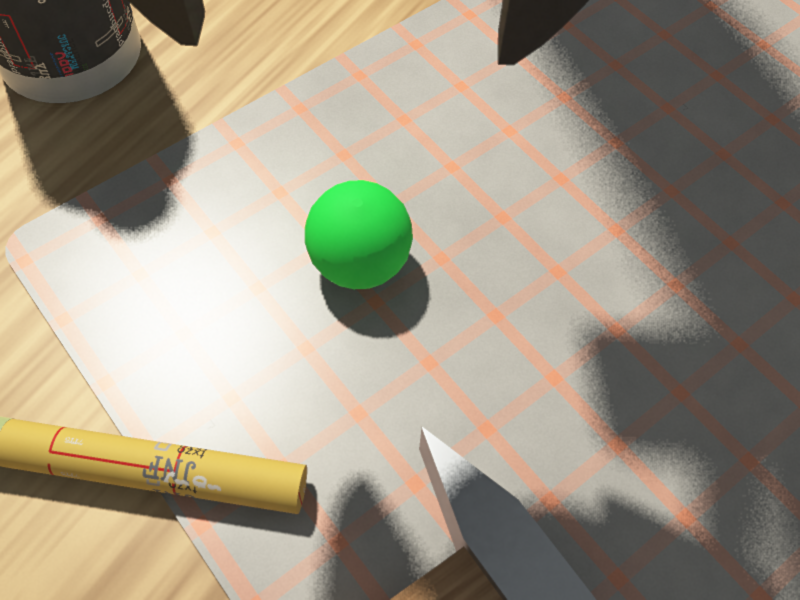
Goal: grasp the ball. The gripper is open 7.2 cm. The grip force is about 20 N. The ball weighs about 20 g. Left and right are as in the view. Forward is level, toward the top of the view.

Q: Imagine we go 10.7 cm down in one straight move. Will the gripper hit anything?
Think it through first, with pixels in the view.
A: Path of the gripper's tip: [349, 39] to [358, 270]
Height above the table: 13.3 cm to 2.6 cm
Nothing is in the way.
Answer: No
